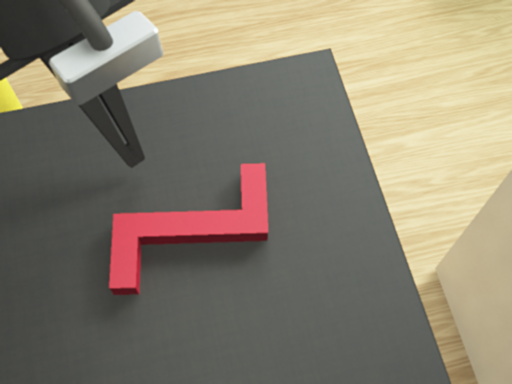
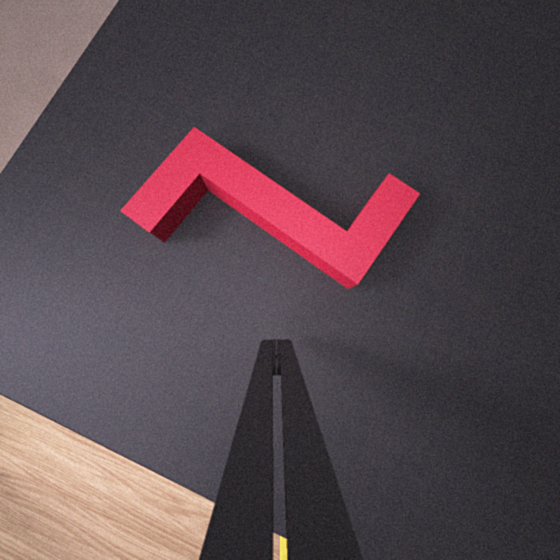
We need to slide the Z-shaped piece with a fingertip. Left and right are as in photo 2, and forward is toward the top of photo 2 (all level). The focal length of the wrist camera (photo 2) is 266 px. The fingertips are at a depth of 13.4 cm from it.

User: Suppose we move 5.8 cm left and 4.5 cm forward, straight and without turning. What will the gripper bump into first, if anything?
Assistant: Nothing
